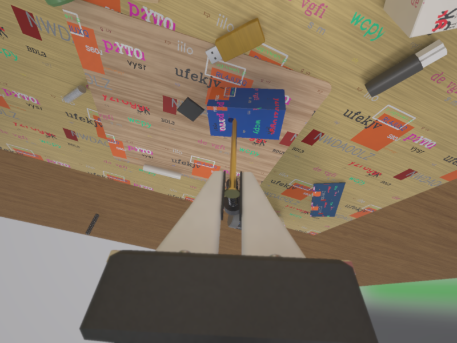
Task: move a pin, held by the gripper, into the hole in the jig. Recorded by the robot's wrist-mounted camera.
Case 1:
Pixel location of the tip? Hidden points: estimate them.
(234, 118)
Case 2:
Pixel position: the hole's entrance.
(230, 120)
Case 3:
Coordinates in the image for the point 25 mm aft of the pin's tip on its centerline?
(234, 136)
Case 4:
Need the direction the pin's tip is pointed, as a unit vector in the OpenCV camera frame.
[0.04, -0.75, 0.66]
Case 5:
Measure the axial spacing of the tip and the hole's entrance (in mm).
23.9
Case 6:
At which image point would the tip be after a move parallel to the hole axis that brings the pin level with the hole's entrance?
(237, 101)
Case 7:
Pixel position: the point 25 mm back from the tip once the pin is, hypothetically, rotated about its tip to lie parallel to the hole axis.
(231, 139)
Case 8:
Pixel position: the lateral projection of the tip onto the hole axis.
(228, 137)
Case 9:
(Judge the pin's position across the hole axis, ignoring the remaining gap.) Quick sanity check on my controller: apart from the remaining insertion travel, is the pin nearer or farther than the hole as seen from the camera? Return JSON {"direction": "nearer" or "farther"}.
{"direction": "nearer"}
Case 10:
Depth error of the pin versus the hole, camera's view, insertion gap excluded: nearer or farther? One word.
nearer
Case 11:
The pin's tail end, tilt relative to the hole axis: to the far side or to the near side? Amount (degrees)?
6.4° to the near side
